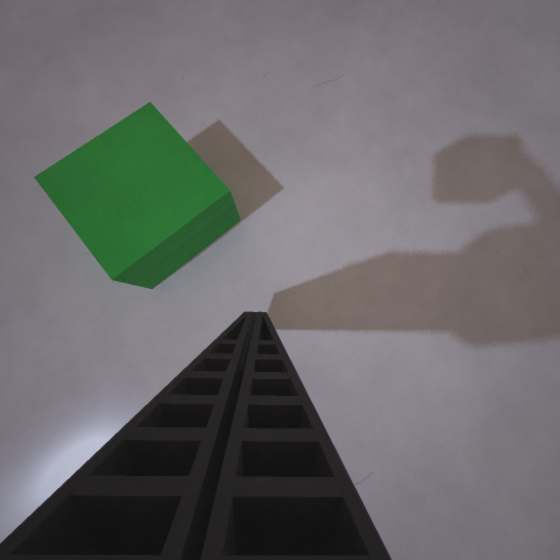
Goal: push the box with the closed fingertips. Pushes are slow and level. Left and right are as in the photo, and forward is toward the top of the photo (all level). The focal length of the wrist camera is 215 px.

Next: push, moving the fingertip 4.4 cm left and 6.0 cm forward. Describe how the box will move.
It slides, and turns counterclockwise by about 10° (seen from above).
